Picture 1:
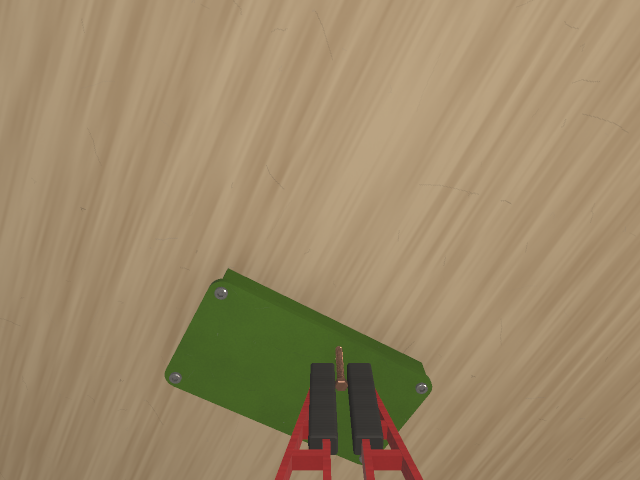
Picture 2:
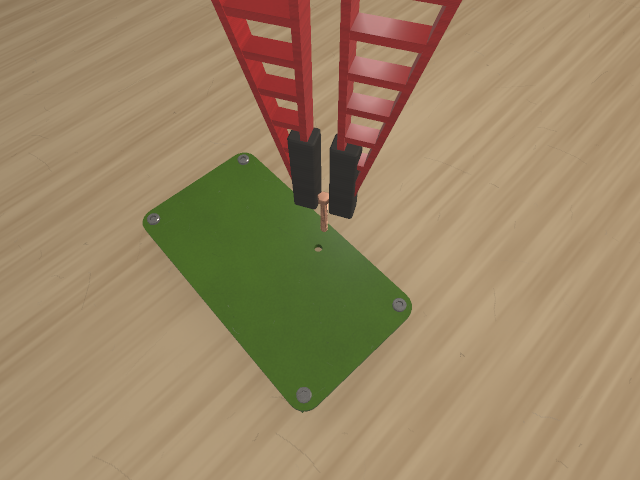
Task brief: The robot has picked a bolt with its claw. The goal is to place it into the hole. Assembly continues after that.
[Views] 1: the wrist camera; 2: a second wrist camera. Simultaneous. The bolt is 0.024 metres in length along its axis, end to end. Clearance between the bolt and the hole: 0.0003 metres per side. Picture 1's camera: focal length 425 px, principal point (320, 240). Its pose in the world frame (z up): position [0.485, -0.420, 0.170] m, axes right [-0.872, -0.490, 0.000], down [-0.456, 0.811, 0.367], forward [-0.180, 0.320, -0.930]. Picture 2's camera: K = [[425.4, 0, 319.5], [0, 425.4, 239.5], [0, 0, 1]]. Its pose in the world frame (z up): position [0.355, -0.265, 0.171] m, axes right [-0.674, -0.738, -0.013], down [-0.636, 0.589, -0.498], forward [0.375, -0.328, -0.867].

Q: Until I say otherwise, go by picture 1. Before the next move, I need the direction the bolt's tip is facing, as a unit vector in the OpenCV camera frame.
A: [0.00, -0.37, 0.93]
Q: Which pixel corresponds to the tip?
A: (338, 348)
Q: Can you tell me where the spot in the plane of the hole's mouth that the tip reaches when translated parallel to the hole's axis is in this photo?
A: (338, 345)
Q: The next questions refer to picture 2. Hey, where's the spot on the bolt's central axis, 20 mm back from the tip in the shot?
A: (324, 202)
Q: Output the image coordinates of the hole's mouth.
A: (318, 247)
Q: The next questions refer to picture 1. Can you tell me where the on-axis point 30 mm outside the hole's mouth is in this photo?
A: (341, 410)
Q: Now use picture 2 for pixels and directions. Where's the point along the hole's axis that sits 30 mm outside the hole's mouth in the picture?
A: (316, 207)
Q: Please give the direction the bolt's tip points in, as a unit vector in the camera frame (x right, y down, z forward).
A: [0.01, 0.50, 0.87]
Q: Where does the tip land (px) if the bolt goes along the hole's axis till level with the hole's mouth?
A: (324, 232)
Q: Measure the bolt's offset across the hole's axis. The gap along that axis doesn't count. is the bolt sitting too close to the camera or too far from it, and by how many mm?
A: too far from the camera, 7.6 mm
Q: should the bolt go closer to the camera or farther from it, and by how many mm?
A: closer to the camera, 7.6 mm
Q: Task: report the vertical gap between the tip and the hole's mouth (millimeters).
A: 2.5 mm
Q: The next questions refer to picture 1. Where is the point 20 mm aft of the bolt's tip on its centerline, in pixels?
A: (340, 380)
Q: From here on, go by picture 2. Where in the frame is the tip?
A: (324, 229)
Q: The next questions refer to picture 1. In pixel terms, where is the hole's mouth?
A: (338, 360)
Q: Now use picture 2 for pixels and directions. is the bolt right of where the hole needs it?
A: yes
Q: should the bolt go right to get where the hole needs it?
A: no
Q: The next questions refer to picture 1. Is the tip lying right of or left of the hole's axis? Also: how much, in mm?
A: right, 0.6 mm
